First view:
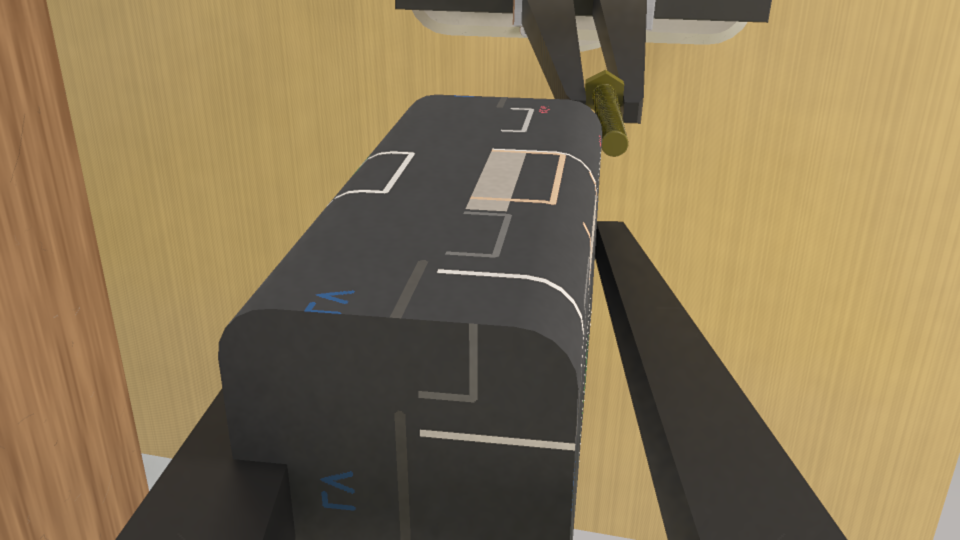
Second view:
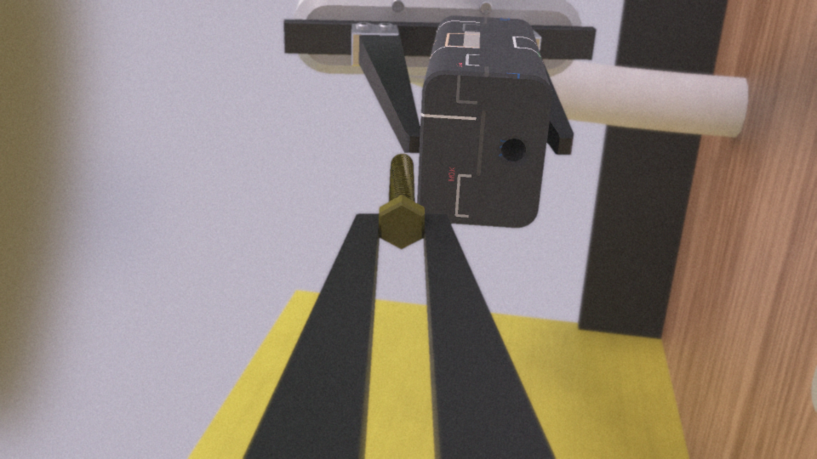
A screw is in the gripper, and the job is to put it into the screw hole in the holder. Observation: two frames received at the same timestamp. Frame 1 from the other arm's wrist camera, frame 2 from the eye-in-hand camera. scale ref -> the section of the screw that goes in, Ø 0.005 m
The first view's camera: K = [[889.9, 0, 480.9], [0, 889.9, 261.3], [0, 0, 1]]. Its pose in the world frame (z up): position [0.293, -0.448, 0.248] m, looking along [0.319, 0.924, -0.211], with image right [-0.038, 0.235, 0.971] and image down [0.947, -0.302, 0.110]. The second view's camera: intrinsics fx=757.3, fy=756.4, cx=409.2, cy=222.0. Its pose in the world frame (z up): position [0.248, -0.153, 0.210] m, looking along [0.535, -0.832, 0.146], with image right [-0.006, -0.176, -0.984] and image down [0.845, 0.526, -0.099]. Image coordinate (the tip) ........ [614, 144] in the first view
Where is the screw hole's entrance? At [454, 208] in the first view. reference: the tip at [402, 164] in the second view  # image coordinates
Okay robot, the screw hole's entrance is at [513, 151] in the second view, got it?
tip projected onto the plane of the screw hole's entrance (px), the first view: [612, 191]
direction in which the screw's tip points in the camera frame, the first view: [-0.06, 0.46, -0.88]
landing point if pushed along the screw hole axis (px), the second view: [411, 128]
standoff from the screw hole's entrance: 23.6 mm

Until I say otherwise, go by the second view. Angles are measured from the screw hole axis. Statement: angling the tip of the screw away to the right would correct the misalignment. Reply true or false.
true

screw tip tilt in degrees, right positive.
-5.2
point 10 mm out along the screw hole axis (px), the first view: [465, 186]
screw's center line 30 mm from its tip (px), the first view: [604, 94]
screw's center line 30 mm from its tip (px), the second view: [401, 220]

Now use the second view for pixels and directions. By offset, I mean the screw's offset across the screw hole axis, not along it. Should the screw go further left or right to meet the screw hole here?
right

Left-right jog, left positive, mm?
-24.5 mm

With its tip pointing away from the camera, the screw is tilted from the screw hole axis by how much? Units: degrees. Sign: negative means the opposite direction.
2.5

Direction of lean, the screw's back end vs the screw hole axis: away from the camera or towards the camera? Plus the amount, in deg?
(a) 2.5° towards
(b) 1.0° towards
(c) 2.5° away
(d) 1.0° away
a
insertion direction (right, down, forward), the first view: [-0.15, 0.42, -0.89]
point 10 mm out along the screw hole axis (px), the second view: [515, 167]

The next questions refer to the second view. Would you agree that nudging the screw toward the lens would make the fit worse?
Yes

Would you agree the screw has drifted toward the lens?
Yes
